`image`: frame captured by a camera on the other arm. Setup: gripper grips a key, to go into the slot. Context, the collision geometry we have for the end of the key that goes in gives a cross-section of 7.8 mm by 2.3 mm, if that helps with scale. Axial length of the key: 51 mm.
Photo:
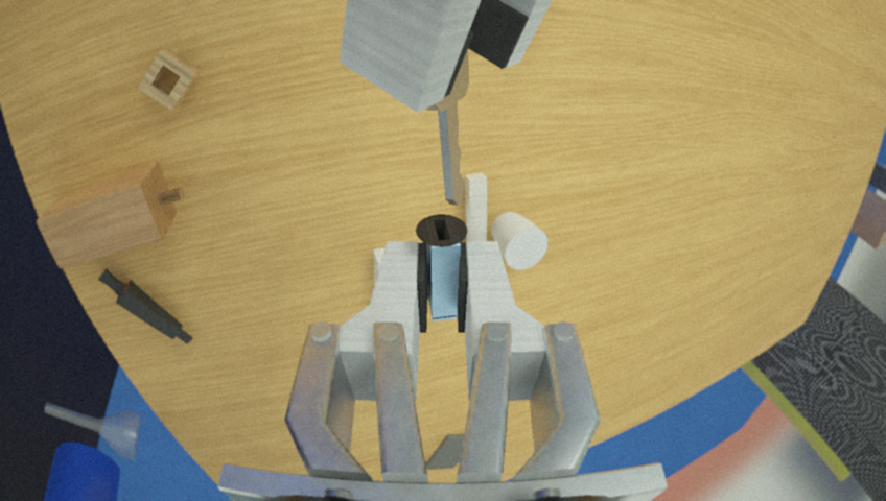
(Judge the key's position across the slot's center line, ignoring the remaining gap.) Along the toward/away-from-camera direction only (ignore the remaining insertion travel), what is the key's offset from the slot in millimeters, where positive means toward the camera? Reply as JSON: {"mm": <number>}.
{"mm": -5.4}
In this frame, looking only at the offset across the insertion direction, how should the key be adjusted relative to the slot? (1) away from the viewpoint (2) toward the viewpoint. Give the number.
2
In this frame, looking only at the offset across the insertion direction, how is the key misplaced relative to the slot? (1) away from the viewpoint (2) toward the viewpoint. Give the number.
1
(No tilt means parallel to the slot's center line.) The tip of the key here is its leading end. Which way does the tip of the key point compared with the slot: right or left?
Right
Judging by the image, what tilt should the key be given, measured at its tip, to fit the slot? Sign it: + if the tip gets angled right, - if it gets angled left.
-5°
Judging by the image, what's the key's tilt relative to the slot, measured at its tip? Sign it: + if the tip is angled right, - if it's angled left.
5°
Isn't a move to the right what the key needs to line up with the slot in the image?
No
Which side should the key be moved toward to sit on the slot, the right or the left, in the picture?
left
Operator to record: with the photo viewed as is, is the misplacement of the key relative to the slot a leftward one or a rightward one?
Rightward
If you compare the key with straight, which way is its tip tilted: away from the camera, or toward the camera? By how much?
Toward the camera, 8 degrees
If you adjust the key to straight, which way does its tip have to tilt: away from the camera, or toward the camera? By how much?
Away from the camera, 8 degrees
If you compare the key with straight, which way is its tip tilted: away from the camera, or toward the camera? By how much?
Toward the camera, 8 degrees
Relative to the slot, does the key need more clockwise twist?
No.
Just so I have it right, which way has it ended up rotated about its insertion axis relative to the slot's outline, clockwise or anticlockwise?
Clockwise
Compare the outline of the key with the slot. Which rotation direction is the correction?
Counterclockwise
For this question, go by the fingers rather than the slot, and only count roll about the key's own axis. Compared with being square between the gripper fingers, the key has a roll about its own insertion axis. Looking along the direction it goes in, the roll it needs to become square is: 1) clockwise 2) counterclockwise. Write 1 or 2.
1
